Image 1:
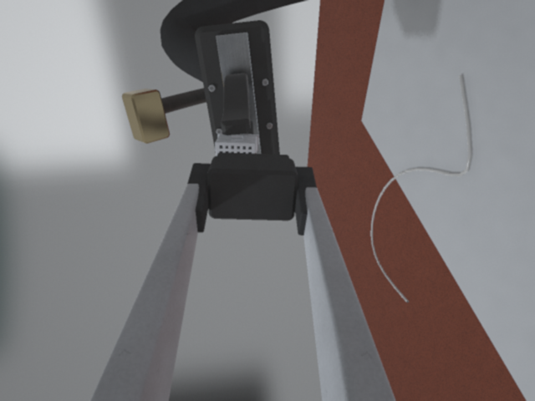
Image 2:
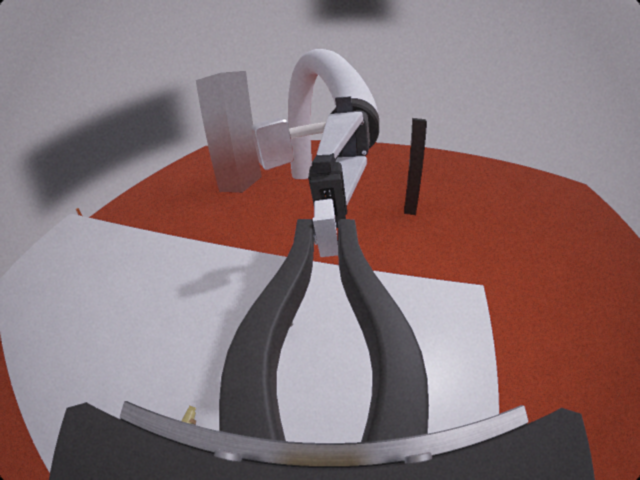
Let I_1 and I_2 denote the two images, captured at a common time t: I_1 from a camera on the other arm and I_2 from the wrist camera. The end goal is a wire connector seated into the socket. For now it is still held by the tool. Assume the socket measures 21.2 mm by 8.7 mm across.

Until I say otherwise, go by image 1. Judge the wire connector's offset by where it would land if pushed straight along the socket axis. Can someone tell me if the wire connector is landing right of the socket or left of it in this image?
It's landing left of it.

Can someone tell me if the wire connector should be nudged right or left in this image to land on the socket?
It should be nudged right.

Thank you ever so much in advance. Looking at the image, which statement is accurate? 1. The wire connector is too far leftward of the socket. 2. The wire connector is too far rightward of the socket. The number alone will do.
1

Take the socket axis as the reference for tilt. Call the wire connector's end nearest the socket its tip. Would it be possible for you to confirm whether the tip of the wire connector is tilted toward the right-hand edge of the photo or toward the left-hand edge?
It is tilted toward the left-hand edge.

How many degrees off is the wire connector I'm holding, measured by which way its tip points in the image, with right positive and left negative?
-3°

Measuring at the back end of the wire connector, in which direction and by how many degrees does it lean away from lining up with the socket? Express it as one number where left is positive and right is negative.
-3°
